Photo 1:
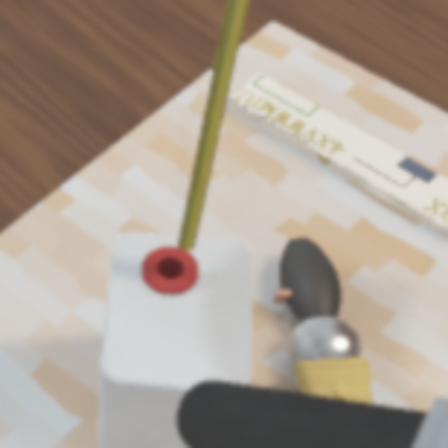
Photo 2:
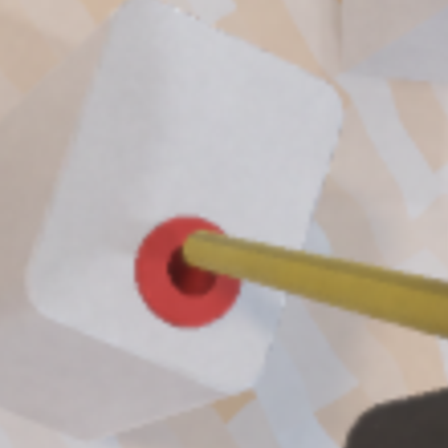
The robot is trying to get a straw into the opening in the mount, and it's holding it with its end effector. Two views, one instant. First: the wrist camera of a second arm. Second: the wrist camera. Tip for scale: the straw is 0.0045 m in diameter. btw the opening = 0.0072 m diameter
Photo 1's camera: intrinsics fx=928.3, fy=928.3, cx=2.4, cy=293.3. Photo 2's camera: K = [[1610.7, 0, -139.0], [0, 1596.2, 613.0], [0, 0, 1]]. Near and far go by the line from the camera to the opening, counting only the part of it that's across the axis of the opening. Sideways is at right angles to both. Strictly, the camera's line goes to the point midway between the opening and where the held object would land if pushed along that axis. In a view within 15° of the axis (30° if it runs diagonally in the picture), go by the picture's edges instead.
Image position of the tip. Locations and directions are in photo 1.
[186, 246]
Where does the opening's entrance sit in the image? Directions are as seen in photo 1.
[170, 267]
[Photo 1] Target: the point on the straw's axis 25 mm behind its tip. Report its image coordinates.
[205, 154]
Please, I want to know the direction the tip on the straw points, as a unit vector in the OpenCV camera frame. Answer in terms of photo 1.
[-0.07, 0.82, 0.57]
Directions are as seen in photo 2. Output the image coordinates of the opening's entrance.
[192, 270]
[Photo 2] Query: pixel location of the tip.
[201, 248]
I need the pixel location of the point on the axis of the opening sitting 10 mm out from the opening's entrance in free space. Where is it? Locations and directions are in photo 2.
[228, 251]
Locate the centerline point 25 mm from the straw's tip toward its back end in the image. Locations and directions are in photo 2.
[259, 263]
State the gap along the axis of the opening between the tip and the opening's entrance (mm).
8.7
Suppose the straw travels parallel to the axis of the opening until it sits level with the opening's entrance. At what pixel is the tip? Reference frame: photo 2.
[170, 264]
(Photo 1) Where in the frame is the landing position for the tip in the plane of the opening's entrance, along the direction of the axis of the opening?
[182, 267]
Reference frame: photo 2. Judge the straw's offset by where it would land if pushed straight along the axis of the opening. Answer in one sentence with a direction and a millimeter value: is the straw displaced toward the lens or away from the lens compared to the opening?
It is displaced 2.5 mm toward the lens.
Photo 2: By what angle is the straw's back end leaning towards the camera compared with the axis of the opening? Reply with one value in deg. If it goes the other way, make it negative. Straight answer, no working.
18
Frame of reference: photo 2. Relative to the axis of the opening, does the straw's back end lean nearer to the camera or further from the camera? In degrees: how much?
18° nearer
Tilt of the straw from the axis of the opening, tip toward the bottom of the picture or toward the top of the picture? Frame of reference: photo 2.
up
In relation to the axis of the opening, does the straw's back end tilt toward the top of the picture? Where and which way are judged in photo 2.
no
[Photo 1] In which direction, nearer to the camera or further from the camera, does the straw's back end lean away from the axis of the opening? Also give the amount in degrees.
21° further
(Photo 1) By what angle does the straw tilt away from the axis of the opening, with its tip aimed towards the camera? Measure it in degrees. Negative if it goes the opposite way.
21
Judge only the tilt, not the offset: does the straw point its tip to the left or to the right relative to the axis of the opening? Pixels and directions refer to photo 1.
left
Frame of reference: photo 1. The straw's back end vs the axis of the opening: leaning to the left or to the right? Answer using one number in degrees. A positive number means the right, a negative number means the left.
3
